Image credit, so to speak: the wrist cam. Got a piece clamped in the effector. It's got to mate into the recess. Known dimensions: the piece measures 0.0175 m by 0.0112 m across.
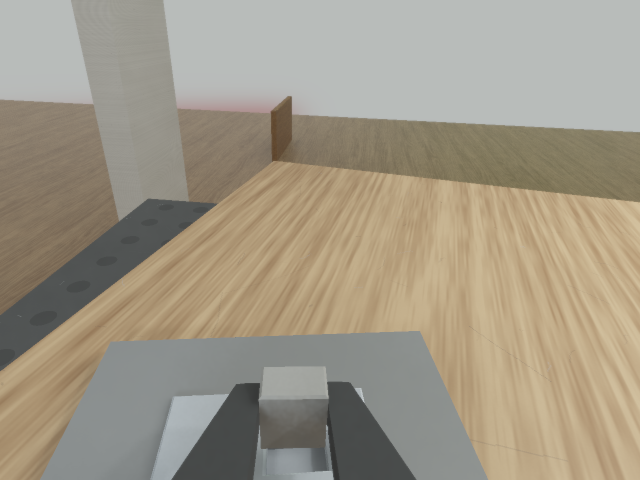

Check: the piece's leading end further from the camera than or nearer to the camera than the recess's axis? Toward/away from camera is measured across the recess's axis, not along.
Nearer

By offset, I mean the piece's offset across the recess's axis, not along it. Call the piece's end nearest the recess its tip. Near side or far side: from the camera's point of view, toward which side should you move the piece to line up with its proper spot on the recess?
Far side

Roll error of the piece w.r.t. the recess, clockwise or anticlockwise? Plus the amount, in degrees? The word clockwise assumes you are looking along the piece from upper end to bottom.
Clockwise, 2°

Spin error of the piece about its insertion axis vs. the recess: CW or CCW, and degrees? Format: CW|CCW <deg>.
CW 2

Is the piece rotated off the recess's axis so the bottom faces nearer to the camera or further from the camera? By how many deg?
0°

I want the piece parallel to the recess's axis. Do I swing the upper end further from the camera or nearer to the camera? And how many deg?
0°

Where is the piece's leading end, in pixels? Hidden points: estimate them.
(293, 432)

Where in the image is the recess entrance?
(296, 451)

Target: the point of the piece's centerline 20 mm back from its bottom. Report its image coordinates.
(293, 381)

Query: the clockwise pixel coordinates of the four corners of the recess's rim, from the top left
(266, 436), (325, 432), (329, 468), (265, 472)

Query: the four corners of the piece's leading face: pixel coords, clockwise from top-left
(265, 417), (320, 417), (322, 447), (263, 448)

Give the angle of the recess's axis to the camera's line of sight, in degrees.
35°

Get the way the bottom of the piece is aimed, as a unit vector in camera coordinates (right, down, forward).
[-0.03, 0.88, 0.47]

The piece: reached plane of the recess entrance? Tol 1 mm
No

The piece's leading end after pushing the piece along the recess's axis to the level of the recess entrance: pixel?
(293, 454)

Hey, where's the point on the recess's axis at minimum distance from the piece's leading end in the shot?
(297, 429)

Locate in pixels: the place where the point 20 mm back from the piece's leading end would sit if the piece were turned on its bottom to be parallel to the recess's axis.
(293, 381)
